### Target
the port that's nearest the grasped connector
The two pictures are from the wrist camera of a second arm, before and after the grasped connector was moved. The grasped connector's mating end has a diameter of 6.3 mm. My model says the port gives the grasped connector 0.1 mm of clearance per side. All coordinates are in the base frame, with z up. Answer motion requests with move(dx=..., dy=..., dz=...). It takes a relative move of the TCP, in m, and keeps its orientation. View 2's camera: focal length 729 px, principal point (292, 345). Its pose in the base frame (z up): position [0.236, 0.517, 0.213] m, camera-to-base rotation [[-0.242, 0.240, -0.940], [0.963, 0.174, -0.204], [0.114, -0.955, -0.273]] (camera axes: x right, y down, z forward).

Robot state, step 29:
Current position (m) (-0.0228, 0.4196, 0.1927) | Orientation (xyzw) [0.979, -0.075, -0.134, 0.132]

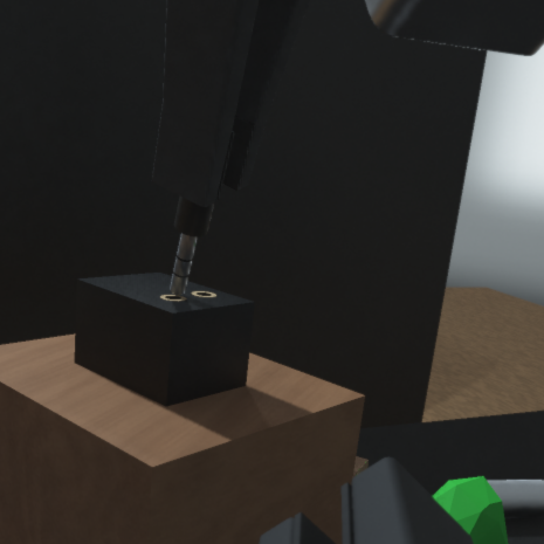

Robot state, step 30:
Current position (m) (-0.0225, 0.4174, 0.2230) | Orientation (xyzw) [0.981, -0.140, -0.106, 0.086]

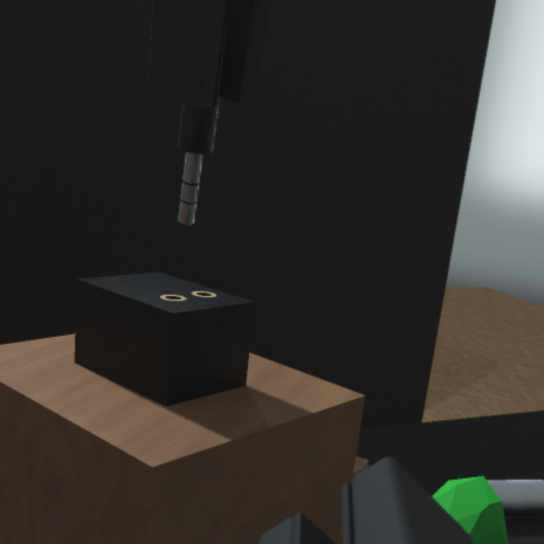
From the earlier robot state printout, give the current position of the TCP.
(-0.0225, 0.4174, 0.2230)

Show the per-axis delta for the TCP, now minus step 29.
(0.0003, -0.0022, 0.0303)
